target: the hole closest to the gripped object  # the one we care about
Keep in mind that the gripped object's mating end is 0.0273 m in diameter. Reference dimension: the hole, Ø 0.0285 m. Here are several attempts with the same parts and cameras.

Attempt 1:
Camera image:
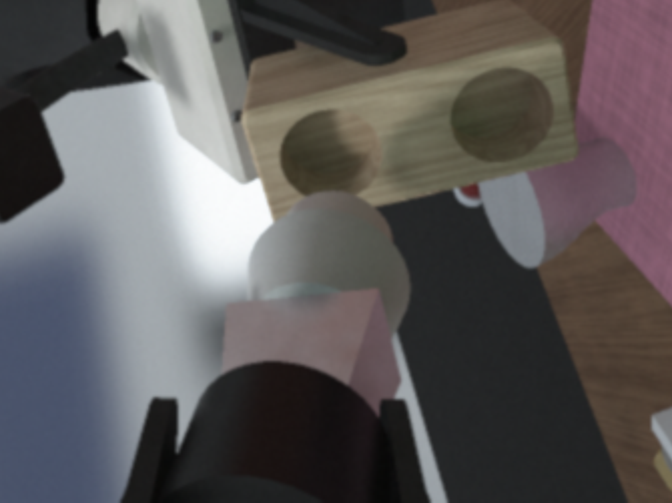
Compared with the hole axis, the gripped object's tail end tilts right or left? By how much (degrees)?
Left, 11°
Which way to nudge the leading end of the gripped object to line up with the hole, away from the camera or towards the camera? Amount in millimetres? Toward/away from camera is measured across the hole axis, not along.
Towards, 7.7 mm
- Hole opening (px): (330, 156)

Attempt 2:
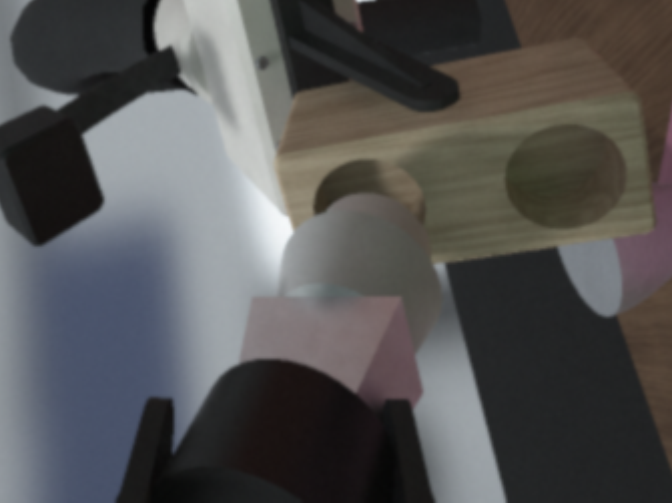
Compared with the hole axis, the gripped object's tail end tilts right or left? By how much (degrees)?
Left, 12°
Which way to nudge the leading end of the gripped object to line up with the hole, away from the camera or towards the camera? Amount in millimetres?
Towards, 2.1 mm
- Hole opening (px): (369, 209)
